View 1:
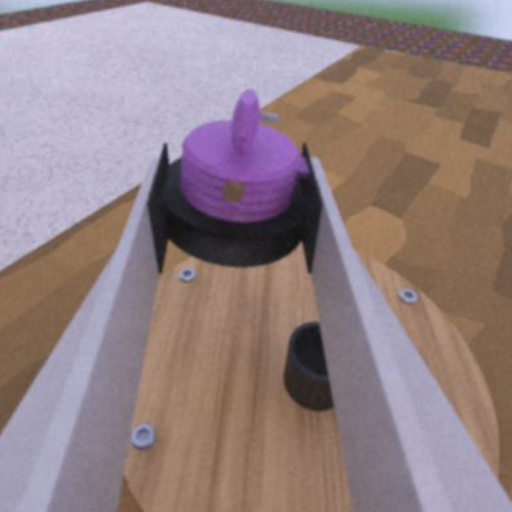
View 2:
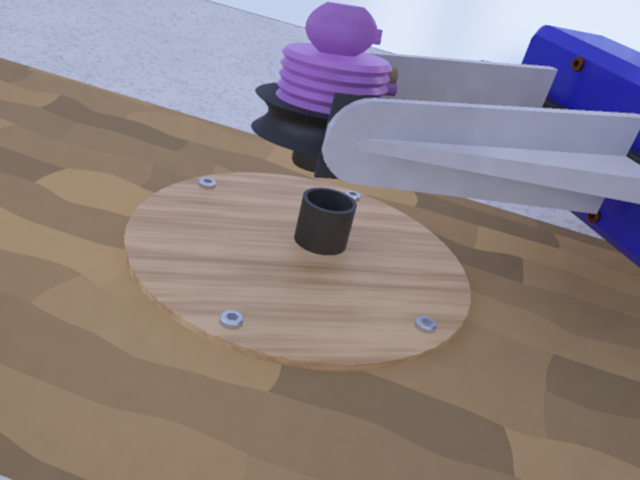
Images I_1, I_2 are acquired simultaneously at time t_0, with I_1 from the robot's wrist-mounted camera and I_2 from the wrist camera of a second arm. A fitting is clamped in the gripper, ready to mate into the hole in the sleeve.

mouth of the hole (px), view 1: (321, 349)

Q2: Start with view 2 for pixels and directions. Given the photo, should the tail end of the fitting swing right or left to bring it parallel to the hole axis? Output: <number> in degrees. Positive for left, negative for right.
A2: -3

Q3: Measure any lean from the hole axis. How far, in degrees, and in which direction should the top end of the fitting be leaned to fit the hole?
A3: 3° to the right
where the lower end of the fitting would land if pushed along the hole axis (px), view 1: (228, 295)

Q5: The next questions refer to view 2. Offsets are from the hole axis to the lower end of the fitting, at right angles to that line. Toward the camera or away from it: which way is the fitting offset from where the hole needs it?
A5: Toward
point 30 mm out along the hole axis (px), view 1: (339, 278)
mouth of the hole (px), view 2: (330, 200)
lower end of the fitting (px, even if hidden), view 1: (229, 238)
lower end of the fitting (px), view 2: (319, 164)
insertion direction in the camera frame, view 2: [-0.20, 0.85, 0.48]
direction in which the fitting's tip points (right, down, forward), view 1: [-0.11, 0.81, 0.57]
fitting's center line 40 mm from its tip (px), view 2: (343, 18)

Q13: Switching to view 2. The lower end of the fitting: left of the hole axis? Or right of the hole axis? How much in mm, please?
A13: left, 5.8 mm

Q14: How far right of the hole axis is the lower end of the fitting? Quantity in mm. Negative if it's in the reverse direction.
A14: -5.8

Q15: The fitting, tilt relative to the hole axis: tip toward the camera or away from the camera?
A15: toward

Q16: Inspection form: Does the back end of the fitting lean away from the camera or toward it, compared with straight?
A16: The back end leans 4° away from the camera.
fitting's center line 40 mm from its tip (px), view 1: (247, 110)
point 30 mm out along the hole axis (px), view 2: (349, 118)
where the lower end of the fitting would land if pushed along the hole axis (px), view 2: (302, 241)

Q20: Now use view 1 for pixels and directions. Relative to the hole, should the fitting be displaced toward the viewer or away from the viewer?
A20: Toward the viewer

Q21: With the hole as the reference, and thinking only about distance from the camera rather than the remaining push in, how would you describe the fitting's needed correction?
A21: Closer to the camera

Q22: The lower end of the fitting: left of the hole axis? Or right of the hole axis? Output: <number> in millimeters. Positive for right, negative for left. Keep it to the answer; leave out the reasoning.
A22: -30.2

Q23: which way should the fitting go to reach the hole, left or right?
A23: right

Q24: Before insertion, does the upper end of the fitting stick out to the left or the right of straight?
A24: right

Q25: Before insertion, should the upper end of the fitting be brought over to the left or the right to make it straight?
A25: left
